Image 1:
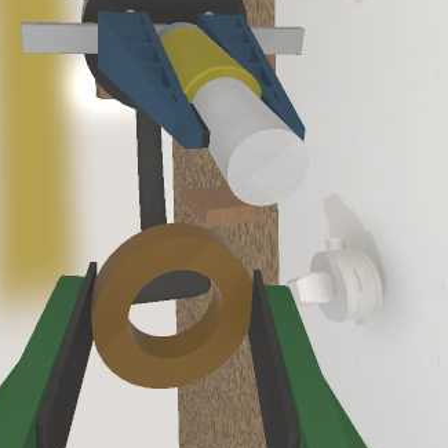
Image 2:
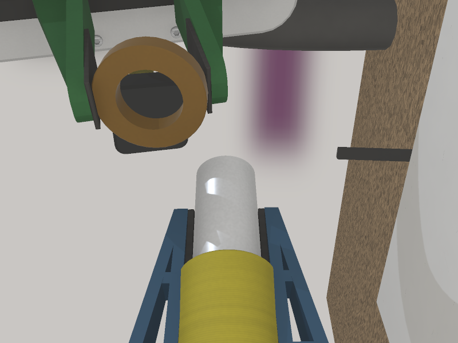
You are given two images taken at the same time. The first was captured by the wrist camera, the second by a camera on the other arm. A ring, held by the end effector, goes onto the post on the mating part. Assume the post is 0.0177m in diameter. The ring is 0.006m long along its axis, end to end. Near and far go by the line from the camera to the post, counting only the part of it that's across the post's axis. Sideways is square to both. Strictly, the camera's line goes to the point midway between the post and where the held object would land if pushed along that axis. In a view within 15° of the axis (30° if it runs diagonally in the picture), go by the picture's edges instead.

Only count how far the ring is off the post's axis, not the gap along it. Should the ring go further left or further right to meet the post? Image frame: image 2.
right
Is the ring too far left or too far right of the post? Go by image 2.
left
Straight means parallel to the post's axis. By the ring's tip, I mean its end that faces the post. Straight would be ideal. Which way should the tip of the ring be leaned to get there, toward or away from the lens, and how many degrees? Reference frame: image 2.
Away from the lens, 9°
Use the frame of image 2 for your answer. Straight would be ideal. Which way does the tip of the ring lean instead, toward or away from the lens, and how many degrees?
Toward the lens, 9°
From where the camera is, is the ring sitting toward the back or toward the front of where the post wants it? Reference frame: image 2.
front
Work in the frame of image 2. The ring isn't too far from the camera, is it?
No, it isn't.
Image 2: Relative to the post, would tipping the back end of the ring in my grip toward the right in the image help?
No
